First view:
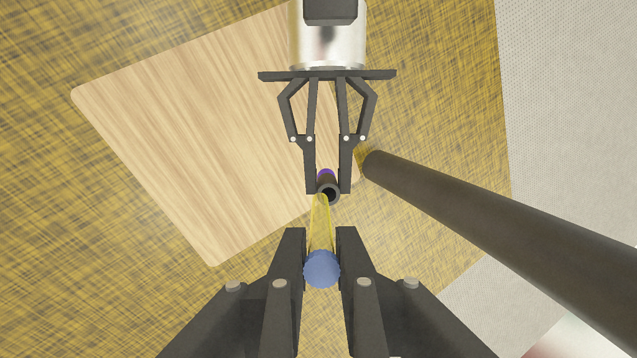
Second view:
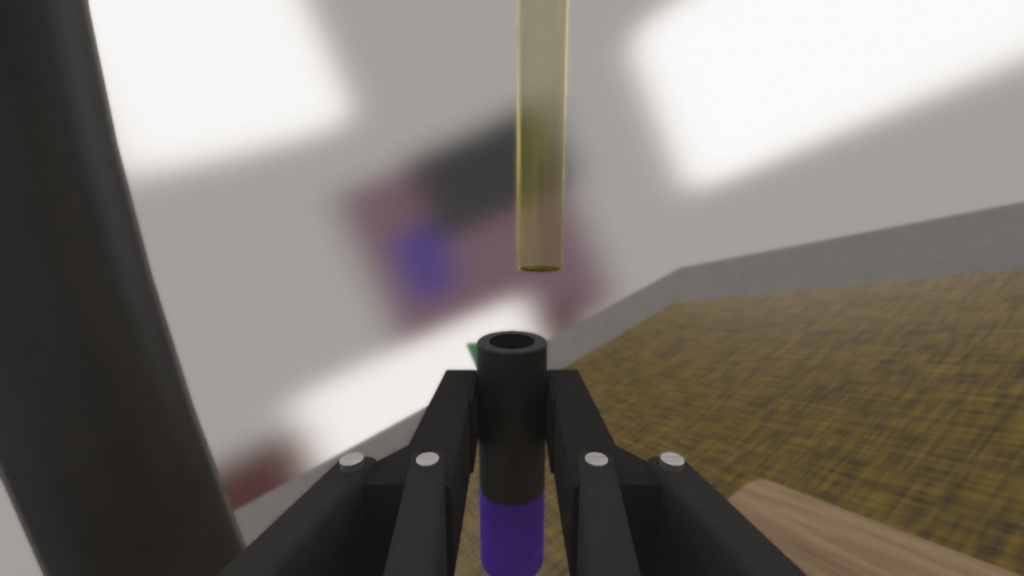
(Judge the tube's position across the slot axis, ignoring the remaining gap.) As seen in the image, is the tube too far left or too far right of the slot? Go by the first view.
Too far left

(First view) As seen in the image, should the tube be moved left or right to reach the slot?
Right

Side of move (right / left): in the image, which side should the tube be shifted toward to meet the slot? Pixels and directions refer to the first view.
Right

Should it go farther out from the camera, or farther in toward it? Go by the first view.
Farther out from the camera, 2.6 mm.
